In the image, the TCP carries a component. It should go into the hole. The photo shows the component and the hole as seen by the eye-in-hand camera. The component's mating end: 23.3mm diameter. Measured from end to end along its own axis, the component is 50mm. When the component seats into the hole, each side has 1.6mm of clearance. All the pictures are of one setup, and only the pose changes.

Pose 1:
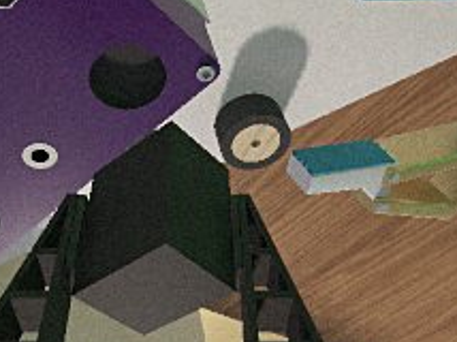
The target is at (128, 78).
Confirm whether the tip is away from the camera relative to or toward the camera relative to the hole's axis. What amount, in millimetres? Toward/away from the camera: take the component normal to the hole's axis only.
Away, 8 mm

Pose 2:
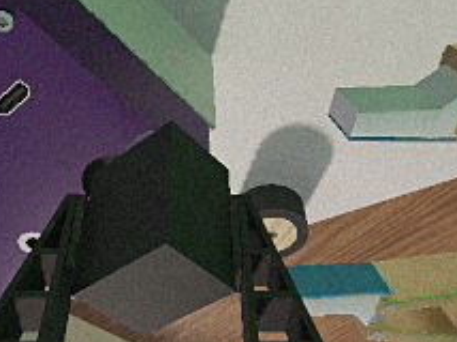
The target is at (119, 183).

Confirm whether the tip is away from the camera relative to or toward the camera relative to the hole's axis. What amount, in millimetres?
Toward, 24 mm

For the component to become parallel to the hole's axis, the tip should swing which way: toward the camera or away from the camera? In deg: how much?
Away, 4°

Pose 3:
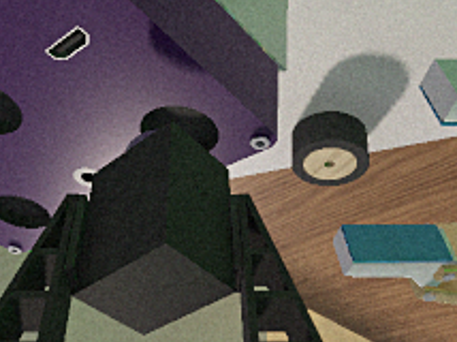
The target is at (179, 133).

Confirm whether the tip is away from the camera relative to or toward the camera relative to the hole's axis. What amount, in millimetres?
Toward, 4 mm

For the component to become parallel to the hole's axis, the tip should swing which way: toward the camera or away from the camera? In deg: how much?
Toward, 10°

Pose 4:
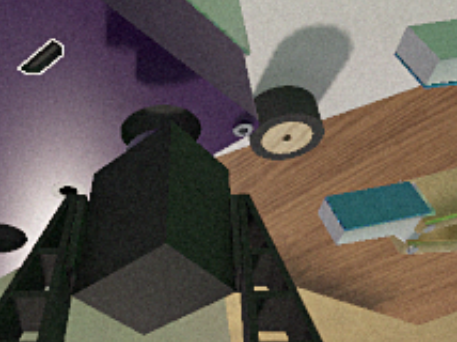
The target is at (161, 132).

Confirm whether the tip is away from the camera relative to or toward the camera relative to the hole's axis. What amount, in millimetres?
Toward, 2 mm

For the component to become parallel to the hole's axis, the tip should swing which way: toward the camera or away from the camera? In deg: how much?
Toward, 11°

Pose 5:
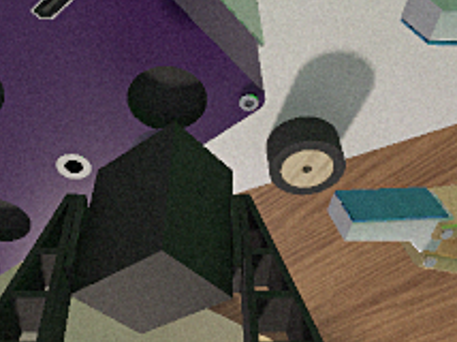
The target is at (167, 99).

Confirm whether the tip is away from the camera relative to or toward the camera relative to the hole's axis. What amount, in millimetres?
Away, 6 mm

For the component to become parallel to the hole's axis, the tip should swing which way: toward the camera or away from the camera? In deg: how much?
Away, 3°
